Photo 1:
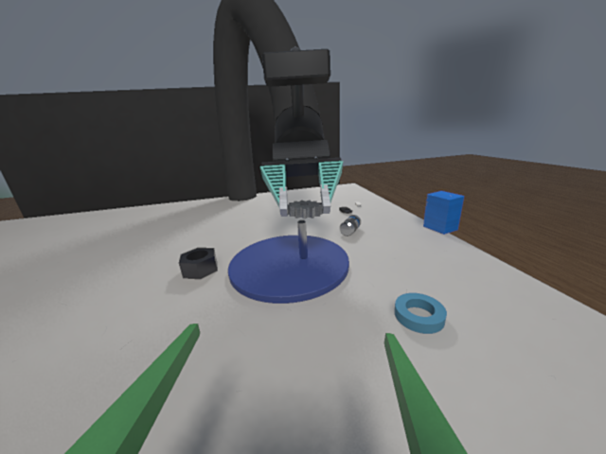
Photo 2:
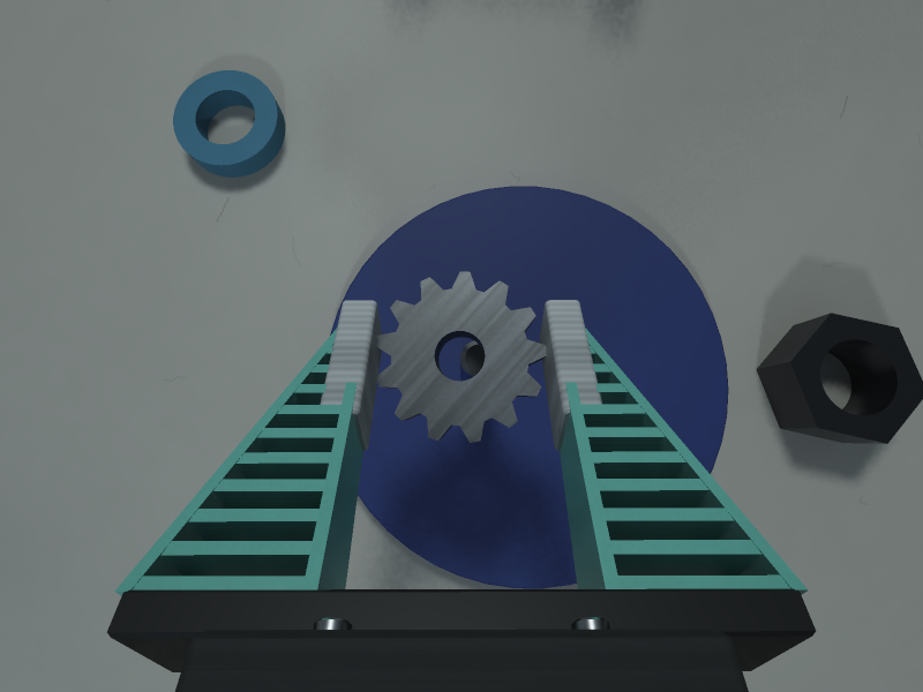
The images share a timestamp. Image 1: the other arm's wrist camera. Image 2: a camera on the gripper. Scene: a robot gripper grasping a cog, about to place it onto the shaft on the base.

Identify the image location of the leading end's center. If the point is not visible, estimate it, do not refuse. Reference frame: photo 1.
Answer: x=305, y=213
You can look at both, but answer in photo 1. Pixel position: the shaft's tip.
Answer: x=301, y=220
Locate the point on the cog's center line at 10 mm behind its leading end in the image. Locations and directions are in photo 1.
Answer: x=305, y=204
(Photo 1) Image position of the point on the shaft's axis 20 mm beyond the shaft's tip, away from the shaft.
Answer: x=300, y=203
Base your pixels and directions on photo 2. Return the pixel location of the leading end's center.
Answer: x=461, y=360
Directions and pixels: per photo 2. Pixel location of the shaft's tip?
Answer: x=479, y=358
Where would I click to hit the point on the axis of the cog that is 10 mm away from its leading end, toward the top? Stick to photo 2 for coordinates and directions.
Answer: x=459, y=356
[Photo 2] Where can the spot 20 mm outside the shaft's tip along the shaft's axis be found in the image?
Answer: x=482, y=345
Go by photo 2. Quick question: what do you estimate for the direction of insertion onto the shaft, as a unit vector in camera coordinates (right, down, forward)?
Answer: [0.00, 0.17, 0.99]
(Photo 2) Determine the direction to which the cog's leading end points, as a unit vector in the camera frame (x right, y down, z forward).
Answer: [0.05, 0.11, 0.99]
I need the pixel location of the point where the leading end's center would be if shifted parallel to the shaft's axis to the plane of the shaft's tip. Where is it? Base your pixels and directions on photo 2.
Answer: x=461, y=364
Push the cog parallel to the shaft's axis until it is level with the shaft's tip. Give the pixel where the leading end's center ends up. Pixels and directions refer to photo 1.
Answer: x=305, y=220
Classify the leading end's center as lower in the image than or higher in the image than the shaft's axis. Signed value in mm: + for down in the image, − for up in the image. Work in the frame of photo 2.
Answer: +1.6
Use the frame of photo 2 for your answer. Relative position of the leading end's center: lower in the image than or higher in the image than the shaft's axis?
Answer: lower
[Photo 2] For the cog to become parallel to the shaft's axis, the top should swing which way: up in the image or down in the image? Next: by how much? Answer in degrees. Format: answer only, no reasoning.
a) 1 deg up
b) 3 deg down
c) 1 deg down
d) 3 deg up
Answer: d
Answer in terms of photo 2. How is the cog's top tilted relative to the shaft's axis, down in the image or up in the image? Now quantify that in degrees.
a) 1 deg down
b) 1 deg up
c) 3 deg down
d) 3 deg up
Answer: c
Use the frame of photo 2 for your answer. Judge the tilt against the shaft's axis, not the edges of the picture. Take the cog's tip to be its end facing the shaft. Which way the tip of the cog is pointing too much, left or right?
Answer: It points too much to the right.
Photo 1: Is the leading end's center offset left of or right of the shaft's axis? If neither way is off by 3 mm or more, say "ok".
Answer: right
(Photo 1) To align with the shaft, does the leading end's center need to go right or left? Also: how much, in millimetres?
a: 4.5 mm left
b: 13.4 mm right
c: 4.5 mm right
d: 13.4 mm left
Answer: a
